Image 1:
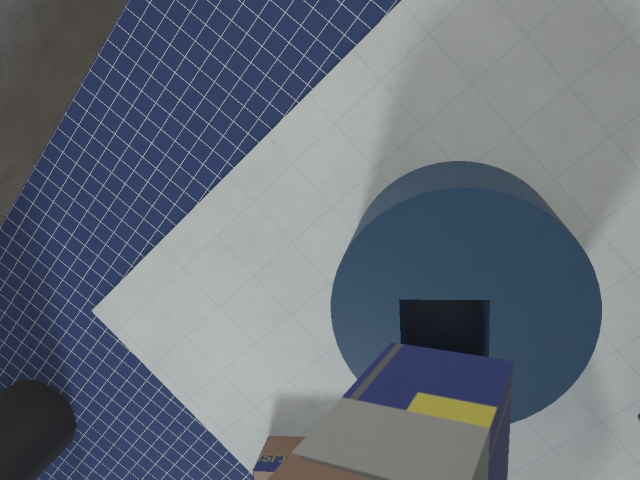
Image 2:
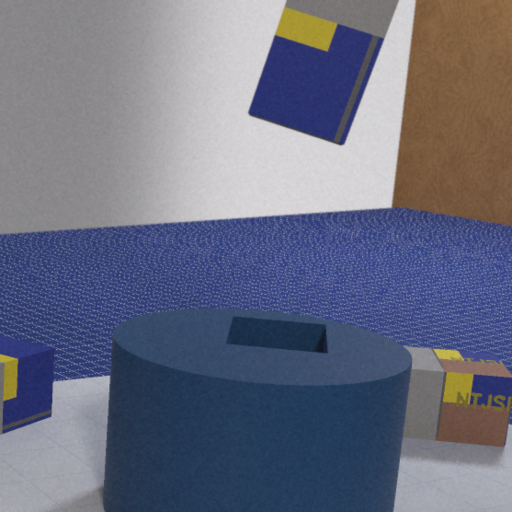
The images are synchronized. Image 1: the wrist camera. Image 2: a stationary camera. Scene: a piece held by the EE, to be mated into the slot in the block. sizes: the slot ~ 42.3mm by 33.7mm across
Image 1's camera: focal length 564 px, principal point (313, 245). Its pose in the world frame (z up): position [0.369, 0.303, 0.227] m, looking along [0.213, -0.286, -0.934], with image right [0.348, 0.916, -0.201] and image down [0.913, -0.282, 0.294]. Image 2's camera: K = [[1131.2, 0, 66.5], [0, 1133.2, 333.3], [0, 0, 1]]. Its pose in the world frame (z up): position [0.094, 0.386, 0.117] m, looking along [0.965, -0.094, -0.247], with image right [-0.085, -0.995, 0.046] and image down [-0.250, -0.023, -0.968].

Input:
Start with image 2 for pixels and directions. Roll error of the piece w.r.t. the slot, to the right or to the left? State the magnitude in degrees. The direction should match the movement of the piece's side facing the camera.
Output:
1° left
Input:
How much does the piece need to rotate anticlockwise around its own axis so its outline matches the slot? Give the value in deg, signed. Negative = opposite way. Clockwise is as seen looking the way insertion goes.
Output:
+1
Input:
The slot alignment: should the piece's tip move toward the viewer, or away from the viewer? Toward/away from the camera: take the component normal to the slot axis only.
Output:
Away
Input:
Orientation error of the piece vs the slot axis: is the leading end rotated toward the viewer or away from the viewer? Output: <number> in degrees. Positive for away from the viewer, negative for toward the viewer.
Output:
+5
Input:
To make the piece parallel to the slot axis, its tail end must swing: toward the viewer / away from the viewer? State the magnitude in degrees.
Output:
5° away
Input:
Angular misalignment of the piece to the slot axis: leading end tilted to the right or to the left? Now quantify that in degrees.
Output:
15° left
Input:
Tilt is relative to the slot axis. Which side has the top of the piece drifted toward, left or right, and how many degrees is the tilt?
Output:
Right, 15°
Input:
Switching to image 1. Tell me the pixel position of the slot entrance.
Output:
(444, 350)
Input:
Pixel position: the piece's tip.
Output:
(448, 420)
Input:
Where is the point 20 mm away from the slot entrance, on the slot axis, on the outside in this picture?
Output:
(445, 376)
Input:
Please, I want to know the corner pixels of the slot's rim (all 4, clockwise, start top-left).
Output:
(399, 299), (489, 300), (488, 399), (402, 395)
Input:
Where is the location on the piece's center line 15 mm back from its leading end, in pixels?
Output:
(433, 451)
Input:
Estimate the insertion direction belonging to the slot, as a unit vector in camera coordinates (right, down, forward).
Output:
[0.20, -0.29, 0.93]
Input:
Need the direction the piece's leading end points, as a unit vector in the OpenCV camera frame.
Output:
[0.44, -0.21, 0.87]
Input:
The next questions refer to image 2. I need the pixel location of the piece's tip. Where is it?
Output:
(297, 122)
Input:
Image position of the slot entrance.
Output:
(277, 333)
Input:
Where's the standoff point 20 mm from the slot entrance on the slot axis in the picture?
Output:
(283, 277)
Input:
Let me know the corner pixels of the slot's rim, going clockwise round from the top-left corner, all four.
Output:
(233, 316), (325, 324), (328, 353), (225, 343)
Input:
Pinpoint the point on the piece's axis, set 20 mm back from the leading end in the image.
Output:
(319, 61)
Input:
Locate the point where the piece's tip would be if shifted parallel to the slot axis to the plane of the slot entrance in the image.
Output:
(276, 346)
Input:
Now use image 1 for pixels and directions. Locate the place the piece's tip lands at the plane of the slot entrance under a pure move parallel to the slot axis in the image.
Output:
(444, 307)
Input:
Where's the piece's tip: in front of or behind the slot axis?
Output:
In front
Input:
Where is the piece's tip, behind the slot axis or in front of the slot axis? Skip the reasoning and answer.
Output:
In front
